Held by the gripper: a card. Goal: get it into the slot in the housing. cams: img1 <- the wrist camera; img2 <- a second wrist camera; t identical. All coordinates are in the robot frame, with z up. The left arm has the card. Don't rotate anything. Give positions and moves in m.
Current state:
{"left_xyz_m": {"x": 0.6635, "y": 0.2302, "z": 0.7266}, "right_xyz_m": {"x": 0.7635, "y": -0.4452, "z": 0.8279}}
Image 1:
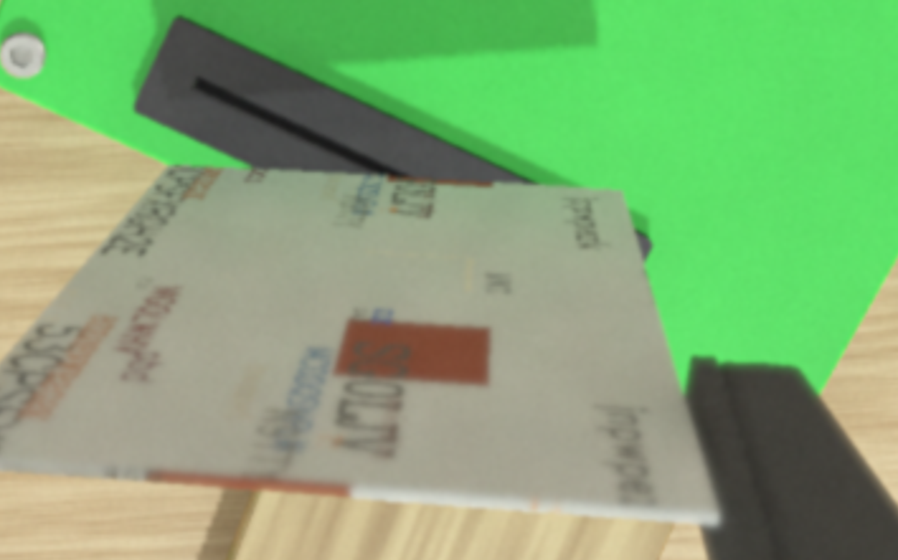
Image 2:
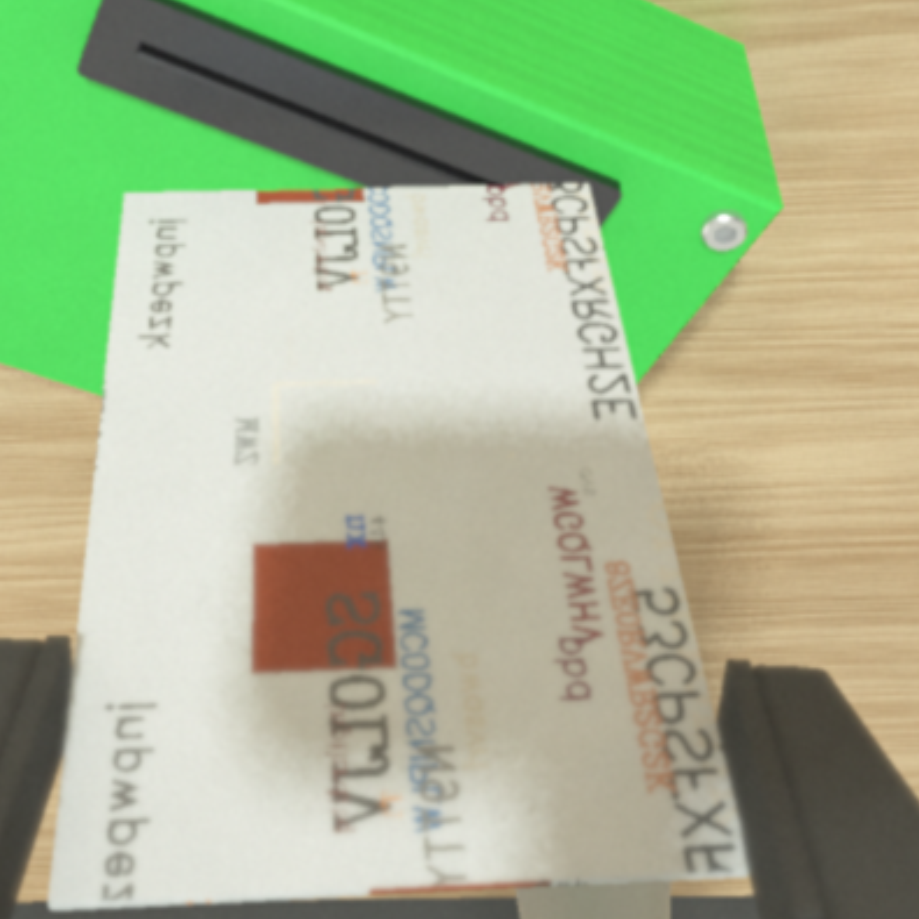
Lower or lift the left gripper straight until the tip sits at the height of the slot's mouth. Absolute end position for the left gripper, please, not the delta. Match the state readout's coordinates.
{"x": 0.6635, "y": 0.2302, "z": 0.7182}
